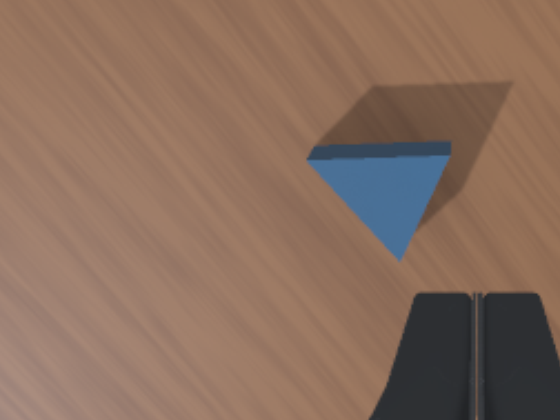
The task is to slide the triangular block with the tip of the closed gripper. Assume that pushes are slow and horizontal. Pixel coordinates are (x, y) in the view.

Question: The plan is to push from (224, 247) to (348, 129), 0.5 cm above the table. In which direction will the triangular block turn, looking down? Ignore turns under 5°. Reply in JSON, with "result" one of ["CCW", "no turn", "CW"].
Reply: {"result": "CW"}
